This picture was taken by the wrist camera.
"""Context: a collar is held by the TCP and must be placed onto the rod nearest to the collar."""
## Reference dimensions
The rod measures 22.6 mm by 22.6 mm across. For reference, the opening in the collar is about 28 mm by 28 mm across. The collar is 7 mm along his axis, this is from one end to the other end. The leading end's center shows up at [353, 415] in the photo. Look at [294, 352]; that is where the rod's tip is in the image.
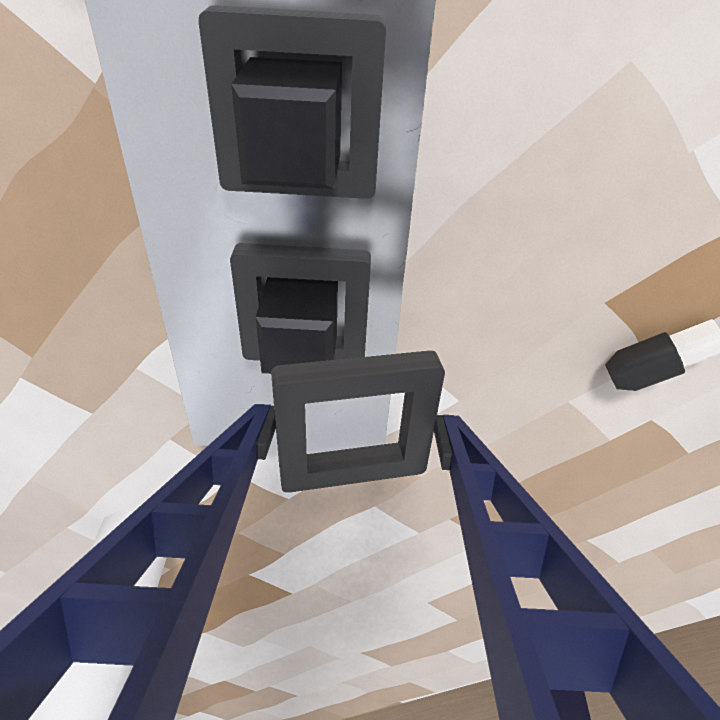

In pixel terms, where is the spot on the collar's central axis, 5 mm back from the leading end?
[356, 428]
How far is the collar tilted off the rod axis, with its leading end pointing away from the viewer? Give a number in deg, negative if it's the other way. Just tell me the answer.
2.2
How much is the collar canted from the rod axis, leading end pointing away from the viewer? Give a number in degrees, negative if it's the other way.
2.2
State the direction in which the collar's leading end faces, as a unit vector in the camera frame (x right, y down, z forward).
[-0.20, -0.65, 0.73]
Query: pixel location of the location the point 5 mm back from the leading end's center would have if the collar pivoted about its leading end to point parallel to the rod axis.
[352, 429]
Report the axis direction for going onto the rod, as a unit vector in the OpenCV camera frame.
[0.04, -0.67, 0.74]
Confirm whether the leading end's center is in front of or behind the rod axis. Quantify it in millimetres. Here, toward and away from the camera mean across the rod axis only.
1 mm behind
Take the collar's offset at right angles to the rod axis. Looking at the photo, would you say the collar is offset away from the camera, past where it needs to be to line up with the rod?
Yes
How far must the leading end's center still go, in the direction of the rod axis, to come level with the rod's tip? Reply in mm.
22 mm
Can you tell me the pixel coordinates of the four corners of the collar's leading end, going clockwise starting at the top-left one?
[270, 365], [437, 348], [419, 455], [279, 473]
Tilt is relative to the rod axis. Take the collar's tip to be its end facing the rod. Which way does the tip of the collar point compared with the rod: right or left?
Left
